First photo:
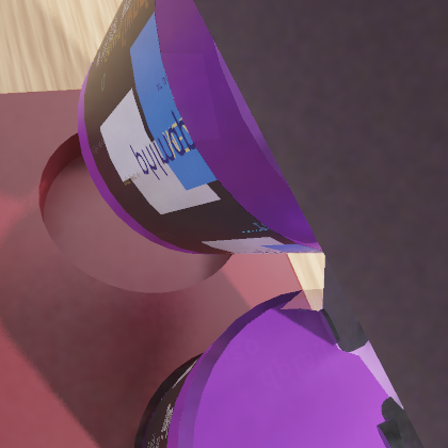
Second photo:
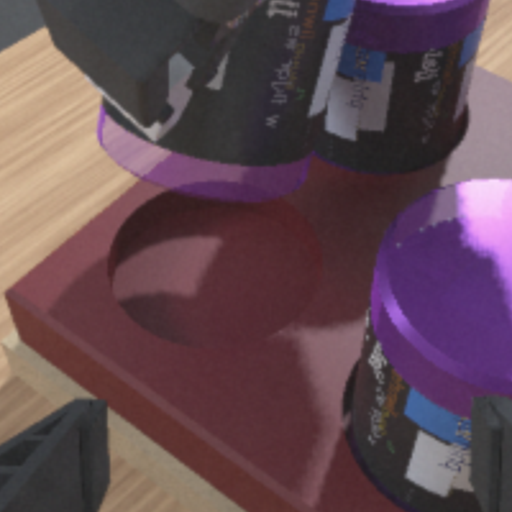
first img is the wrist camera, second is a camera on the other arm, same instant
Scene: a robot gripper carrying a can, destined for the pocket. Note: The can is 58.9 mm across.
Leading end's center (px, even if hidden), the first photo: (196, 144)
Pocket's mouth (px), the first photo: (149, 201)
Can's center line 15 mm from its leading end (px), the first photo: (219, 131)
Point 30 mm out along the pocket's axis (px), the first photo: (160, 144)
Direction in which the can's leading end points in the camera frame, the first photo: [-0.56, -0.08, 0.83]
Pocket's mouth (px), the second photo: (215, 258)
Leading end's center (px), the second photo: (201, 156)
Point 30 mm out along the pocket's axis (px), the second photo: (212, 190)
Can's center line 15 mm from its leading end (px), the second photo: (212, 105)
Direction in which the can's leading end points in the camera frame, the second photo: [-0.22, 0.85, 0.47]
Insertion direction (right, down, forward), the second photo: [0.00, 0.62, 0.78]
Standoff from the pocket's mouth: 35.0 mm
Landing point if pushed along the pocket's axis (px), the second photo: (205, 237)
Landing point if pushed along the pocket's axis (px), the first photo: (176, 209)
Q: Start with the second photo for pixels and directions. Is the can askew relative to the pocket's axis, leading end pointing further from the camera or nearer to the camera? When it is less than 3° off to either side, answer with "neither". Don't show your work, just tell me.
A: Nearer
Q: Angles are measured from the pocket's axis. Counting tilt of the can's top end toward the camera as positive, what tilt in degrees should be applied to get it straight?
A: 22°
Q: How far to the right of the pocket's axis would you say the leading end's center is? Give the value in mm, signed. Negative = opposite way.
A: -2.5
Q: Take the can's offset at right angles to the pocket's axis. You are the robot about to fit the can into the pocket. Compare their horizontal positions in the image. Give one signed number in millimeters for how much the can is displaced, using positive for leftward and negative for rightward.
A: +2.5 mm
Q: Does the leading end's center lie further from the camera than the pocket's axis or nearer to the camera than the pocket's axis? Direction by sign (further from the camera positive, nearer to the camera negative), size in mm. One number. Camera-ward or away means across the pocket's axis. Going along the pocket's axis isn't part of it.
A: 8.6
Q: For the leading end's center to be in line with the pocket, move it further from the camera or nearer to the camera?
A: Nearer
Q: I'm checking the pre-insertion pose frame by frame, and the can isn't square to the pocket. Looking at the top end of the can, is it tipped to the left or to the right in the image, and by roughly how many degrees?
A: To the right, about 14°
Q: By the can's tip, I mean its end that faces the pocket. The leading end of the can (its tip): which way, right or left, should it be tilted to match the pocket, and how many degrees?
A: Right, 14°
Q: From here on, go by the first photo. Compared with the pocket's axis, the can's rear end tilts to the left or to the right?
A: Right
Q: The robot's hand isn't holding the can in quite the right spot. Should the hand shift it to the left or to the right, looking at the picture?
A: It should shift it to the left.
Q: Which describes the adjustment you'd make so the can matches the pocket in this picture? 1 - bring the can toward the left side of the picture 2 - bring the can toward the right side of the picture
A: 1
